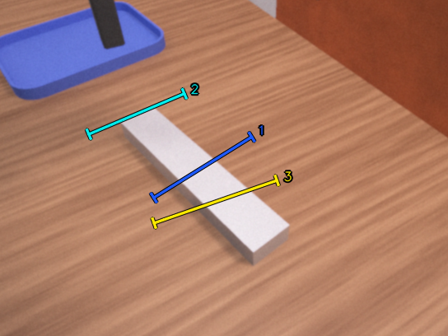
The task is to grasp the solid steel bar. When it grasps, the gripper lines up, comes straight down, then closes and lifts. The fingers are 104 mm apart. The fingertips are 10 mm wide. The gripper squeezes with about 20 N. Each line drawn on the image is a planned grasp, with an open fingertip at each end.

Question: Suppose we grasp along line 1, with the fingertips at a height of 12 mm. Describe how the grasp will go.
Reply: It's held firmly, and lifts cleanly.
